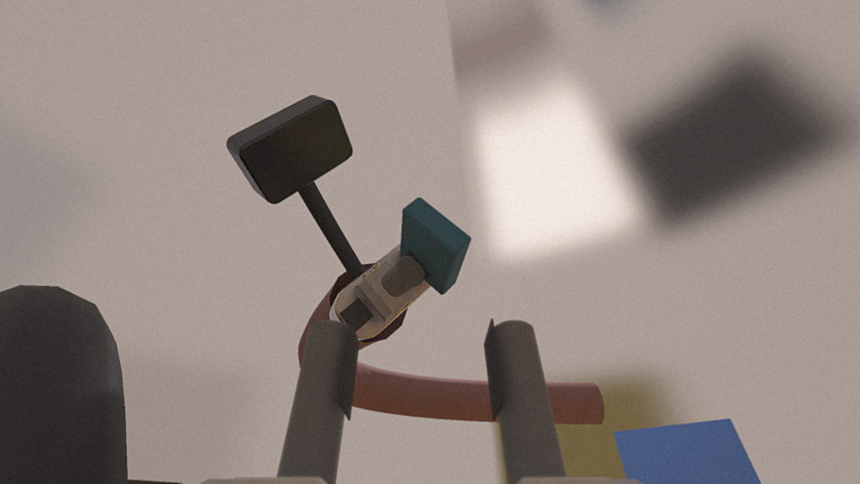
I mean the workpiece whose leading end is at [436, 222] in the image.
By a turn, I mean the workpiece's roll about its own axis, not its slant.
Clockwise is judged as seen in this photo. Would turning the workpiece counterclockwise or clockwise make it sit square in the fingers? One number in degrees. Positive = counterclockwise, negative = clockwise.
-2
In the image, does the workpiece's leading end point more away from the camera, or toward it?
toward
